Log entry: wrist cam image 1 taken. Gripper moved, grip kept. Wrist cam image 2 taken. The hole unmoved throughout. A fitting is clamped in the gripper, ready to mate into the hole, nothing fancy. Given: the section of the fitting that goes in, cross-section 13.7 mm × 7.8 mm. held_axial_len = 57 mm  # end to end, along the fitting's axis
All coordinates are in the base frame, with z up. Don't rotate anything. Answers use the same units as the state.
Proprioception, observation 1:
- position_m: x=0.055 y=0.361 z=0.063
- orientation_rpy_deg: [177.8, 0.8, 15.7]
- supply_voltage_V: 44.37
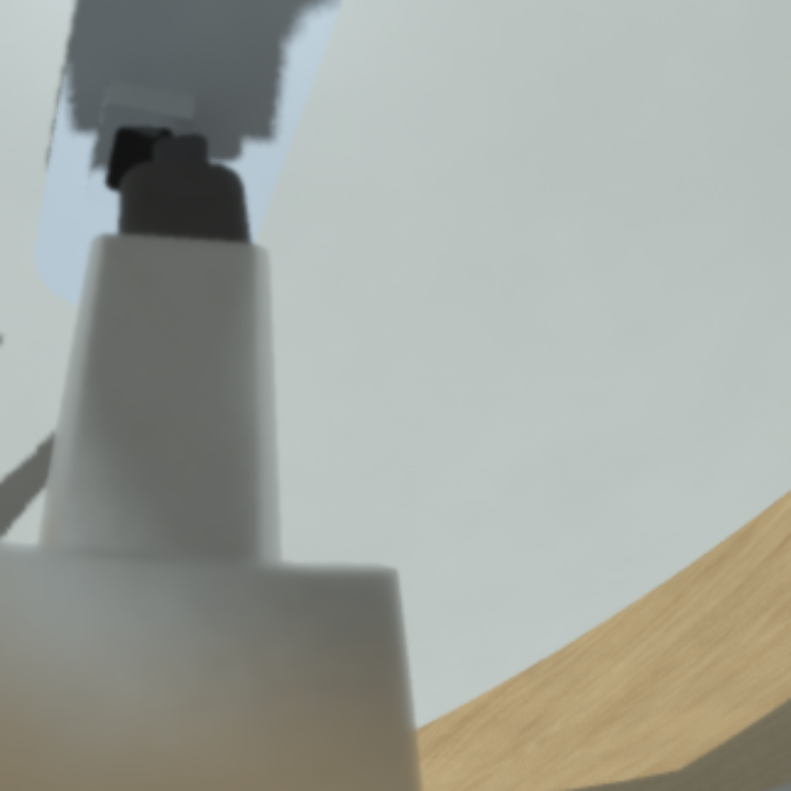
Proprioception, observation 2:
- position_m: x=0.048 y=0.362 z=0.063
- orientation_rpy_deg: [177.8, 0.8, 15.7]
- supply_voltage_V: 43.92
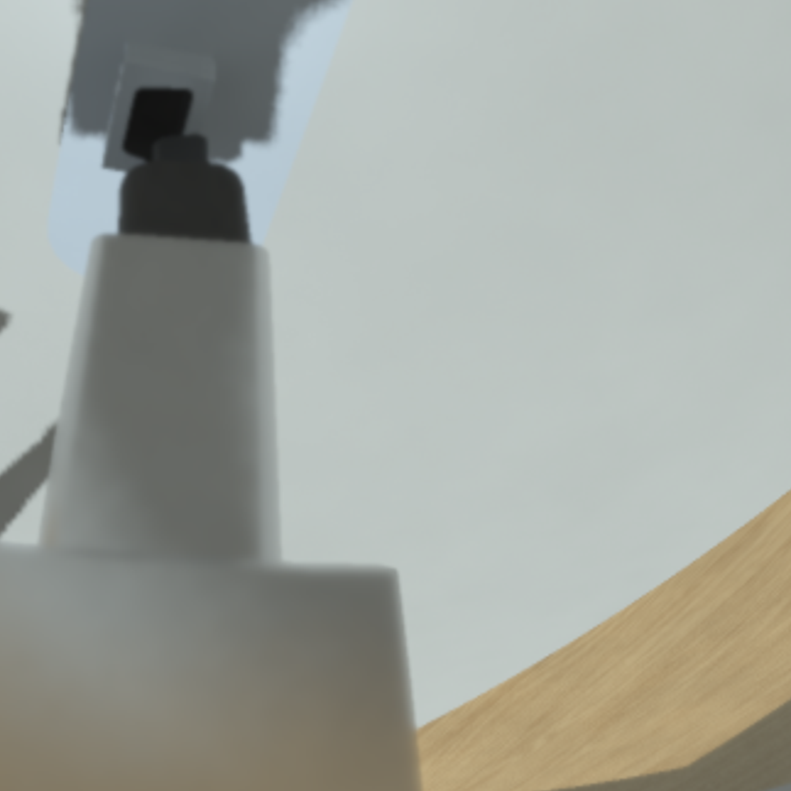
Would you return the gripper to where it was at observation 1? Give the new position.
x=0.055 y=0.361 z=0.063
